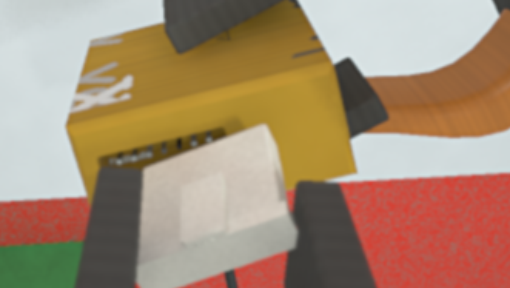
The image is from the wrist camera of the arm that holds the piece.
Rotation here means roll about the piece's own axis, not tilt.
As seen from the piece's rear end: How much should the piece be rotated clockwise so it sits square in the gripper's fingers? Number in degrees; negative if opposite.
+29
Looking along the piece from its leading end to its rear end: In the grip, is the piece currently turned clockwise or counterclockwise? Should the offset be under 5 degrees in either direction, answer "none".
clockwise
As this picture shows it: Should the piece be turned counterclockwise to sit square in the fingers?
no
